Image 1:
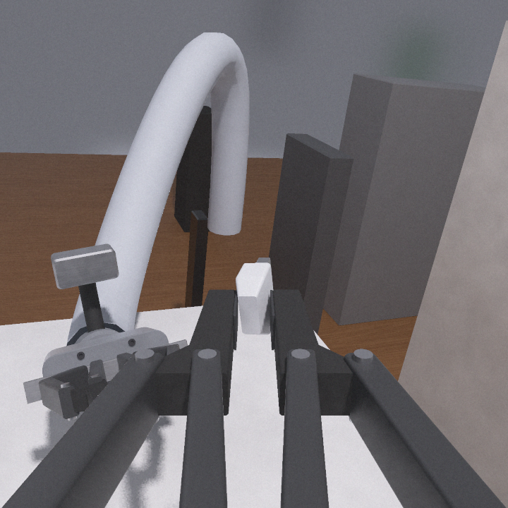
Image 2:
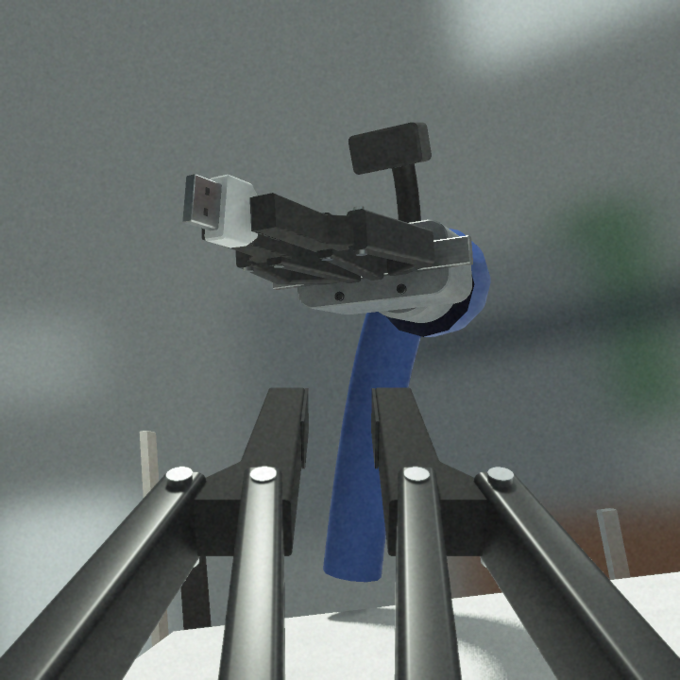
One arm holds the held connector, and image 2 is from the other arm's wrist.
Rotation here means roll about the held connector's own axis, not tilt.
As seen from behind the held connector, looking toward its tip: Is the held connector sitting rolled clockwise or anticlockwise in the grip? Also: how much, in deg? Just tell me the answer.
anticlockwise, 6 degrees
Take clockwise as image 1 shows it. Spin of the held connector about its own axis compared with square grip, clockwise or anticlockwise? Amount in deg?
anticlockwise, 6 degrees
